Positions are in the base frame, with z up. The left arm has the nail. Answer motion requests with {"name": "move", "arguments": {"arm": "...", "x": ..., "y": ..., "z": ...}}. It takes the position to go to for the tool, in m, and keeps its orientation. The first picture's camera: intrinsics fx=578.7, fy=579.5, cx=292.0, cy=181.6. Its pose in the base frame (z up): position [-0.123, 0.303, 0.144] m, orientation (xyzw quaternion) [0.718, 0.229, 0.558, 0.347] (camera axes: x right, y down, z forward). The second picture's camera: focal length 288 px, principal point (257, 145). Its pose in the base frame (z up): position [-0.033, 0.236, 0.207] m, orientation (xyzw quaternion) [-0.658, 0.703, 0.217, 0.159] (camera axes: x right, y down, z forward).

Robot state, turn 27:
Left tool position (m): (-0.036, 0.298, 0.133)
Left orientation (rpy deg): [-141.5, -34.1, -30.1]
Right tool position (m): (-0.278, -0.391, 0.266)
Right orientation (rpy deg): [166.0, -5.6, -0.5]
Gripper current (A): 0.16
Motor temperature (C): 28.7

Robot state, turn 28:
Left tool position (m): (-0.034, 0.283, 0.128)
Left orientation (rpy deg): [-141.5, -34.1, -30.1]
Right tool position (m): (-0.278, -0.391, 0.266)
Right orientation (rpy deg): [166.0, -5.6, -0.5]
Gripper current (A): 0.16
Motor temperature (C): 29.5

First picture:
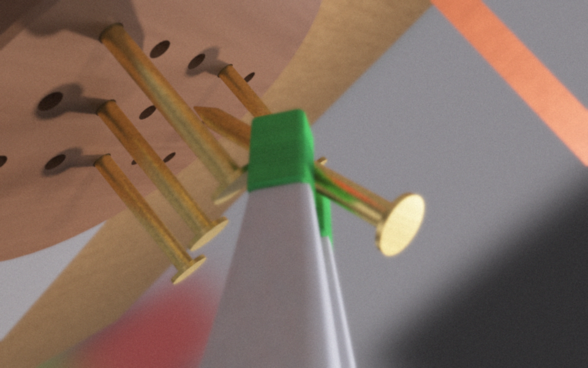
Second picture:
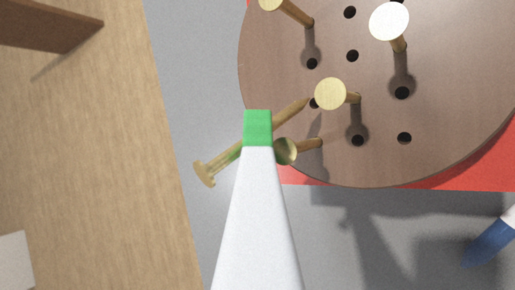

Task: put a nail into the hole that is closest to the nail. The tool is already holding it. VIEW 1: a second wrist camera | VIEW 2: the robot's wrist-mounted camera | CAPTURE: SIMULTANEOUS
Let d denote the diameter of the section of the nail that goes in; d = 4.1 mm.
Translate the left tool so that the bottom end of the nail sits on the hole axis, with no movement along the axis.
{"name": "move", "arguments": {"arm": "left", "x": -0.035, "y": 0.285, "z": 0.128}}
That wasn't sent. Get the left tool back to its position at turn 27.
{"name": "move", "arguments": {"arm": "left", "x": -0.036, "y": 0.298, "z": 0.133}}
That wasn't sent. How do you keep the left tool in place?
{"name": "move", "arguments": {"arm": "left", "x": -0.034, "y": 0.283, "z": 0.128}}
